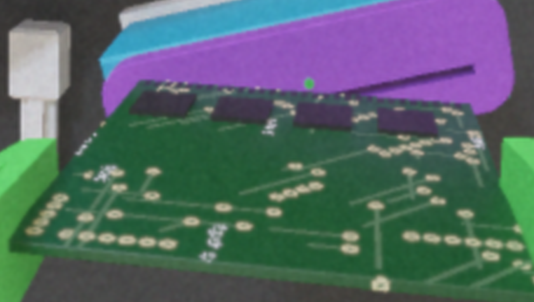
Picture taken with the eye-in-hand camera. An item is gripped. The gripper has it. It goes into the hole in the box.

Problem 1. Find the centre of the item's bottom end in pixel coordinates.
(301, 94)
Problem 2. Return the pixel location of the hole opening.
(313, 101)
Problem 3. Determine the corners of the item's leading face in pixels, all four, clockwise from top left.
(145, 79), (464, 102), (463, 110), (145, 87)
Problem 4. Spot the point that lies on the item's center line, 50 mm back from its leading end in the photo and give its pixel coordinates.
(277, 202)
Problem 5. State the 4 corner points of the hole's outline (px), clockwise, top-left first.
(159, 127), (470, 64), (472, 74), (162, 137)
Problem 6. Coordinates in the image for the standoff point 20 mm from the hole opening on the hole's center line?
(318, 133)
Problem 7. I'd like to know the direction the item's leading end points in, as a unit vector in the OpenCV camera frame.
[0.15, -0.29, 0.94]
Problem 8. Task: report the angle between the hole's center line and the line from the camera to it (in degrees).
16°
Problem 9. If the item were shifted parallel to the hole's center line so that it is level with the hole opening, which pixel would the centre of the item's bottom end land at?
(300, 88)
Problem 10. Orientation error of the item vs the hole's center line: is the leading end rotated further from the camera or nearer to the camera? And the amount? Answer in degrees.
nearer, 1°
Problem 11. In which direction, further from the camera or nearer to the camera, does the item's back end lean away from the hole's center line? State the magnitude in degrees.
further, 1°
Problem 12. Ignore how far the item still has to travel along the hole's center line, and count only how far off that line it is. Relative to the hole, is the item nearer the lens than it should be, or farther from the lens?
Nearer
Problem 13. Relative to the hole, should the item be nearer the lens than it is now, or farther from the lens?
Farther
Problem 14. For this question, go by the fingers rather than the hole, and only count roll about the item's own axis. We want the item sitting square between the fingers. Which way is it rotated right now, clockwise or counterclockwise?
Right now it's rotated clockwise, by 3°.
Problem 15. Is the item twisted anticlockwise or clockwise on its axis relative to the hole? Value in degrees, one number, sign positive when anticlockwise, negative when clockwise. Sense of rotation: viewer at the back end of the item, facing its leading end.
-15
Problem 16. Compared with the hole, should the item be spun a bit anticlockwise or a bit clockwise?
anticlockwise
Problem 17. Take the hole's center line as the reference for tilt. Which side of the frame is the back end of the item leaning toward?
Left
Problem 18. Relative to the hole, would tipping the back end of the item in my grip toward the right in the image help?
Yes
